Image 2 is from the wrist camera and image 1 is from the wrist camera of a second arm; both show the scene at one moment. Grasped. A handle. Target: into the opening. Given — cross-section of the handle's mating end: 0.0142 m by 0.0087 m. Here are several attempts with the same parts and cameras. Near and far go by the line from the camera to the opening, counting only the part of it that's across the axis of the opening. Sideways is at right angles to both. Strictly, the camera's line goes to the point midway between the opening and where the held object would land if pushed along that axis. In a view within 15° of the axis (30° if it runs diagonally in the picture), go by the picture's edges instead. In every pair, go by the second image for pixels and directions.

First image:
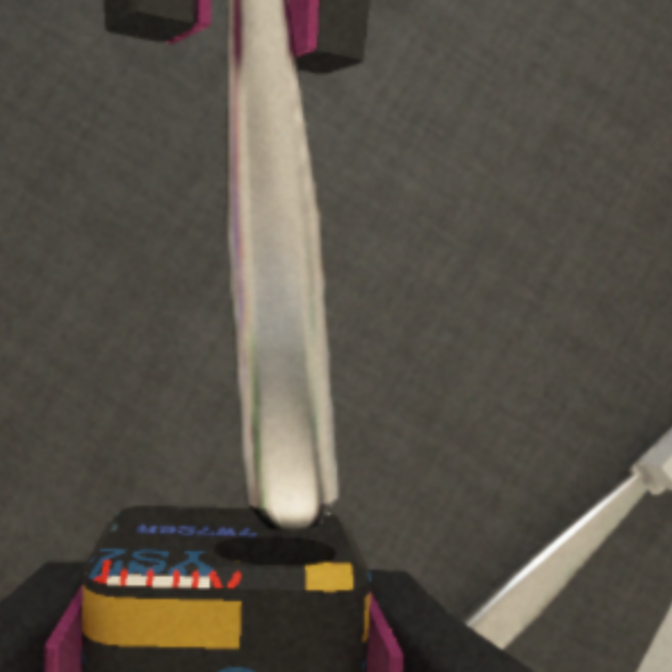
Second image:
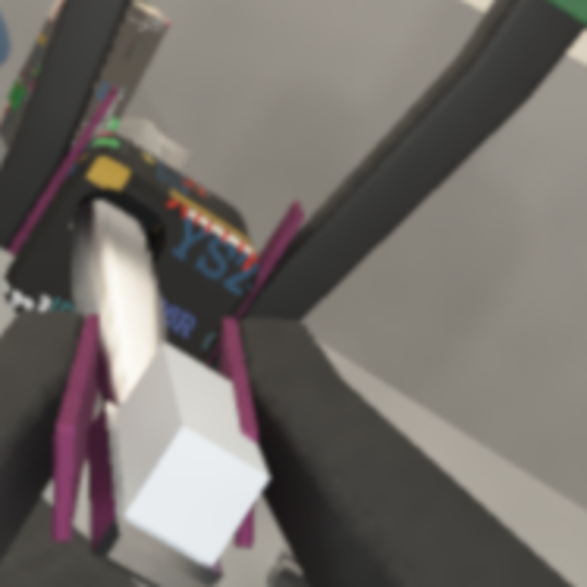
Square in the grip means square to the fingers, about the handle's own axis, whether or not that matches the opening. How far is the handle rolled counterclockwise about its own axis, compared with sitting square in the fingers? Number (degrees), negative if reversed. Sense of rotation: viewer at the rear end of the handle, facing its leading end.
-31
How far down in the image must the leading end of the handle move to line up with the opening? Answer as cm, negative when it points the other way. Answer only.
0.15
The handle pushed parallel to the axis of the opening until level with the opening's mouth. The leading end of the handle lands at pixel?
[108, 221]

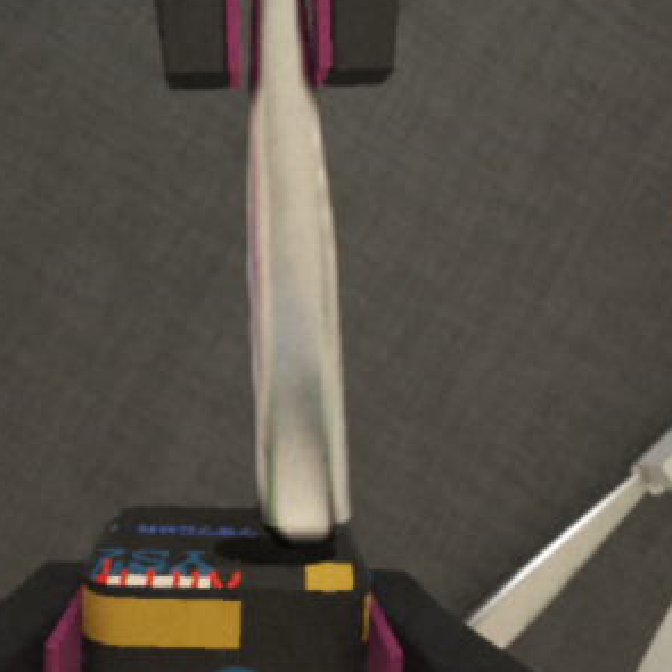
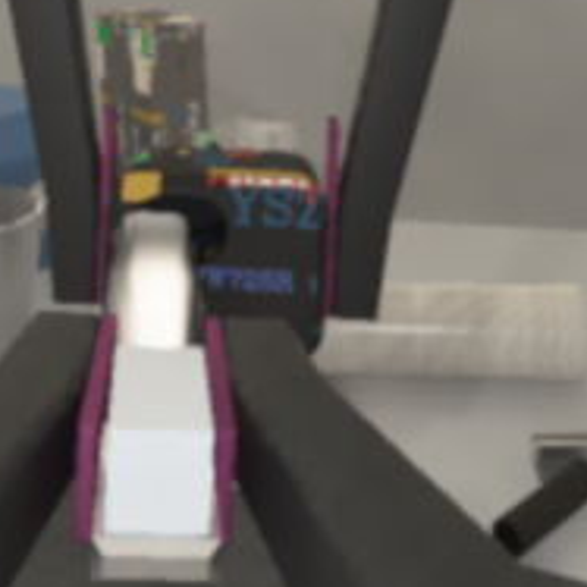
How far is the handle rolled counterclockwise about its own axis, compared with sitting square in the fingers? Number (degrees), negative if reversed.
0
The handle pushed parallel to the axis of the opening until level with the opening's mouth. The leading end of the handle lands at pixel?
[154, 229]

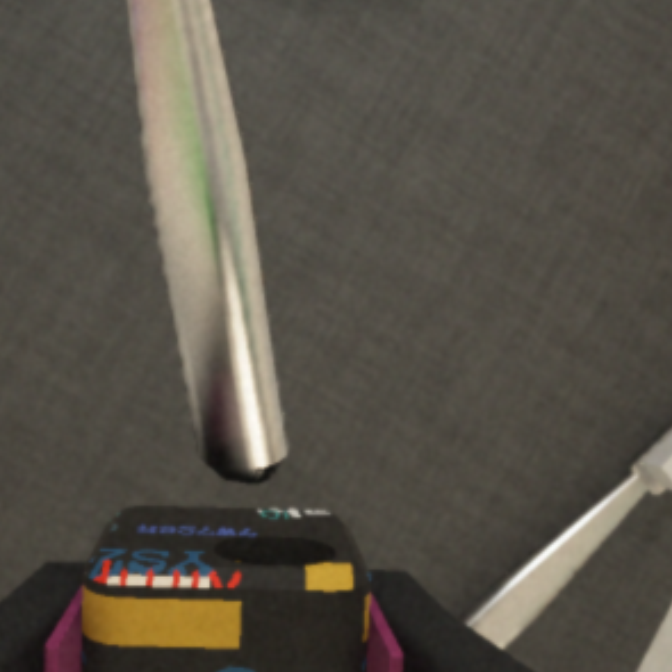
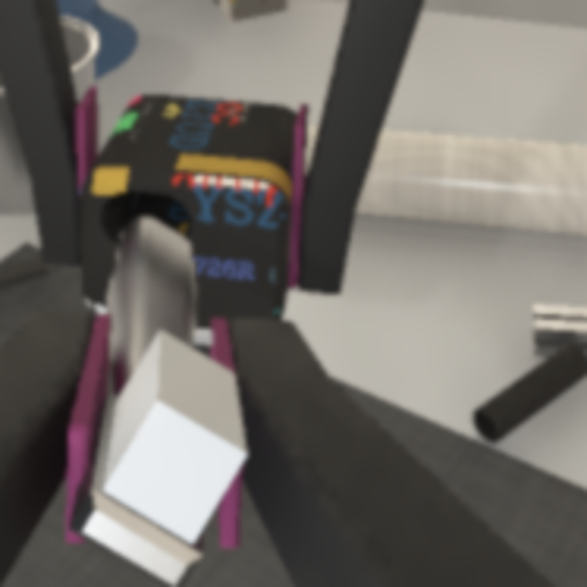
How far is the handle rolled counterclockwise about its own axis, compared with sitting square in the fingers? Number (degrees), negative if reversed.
-29
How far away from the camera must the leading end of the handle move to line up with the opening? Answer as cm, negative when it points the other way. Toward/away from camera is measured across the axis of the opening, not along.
0.41
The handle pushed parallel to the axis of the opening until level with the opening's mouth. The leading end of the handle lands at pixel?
[170, 212]

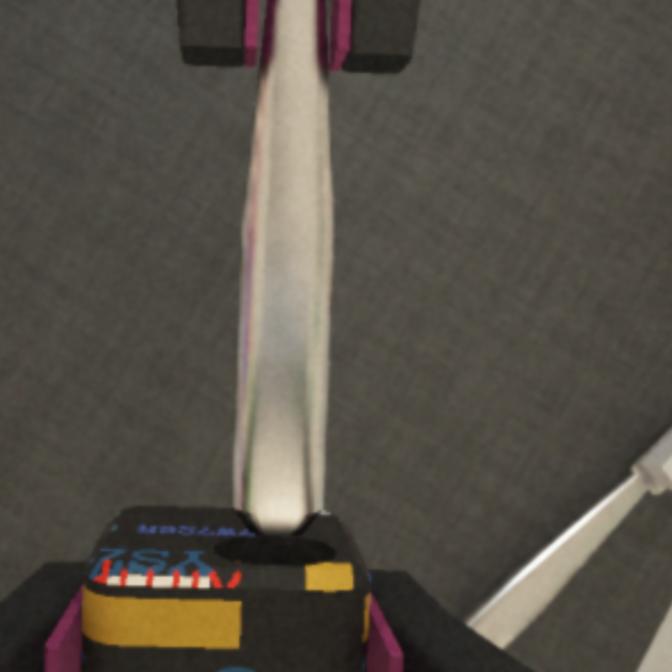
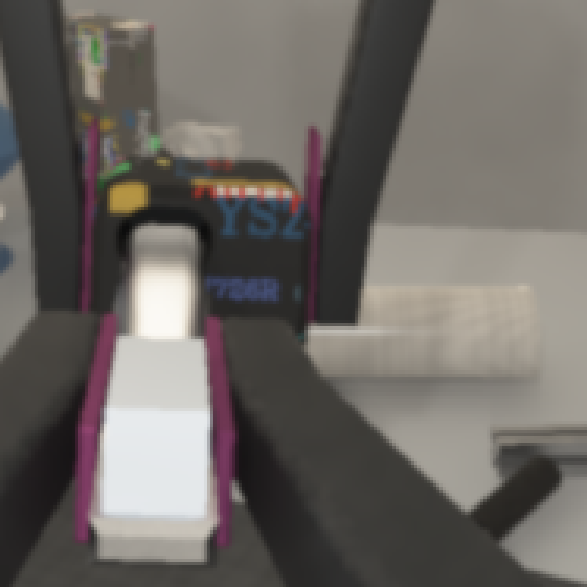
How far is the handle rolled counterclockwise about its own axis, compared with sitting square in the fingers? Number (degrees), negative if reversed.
0
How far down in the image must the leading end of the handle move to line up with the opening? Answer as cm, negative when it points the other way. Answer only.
0.00
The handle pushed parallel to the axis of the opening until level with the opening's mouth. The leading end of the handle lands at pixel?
[164, 240]
